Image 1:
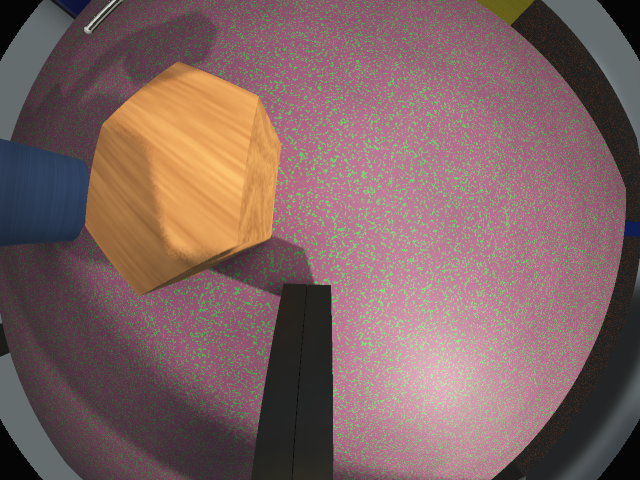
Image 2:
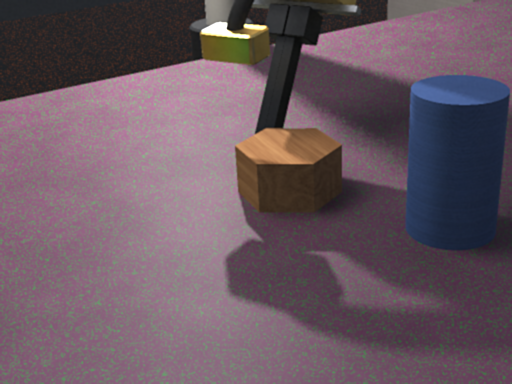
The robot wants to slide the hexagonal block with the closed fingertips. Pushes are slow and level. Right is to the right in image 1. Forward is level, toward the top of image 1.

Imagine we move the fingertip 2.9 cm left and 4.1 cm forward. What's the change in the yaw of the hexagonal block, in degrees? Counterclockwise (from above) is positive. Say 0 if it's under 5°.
14

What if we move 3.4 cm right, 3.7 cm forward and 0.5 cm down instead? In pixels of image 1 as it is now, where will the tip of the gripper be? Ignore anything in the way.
[392, 203]

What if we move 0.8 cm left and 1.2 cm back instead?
[289, 325]
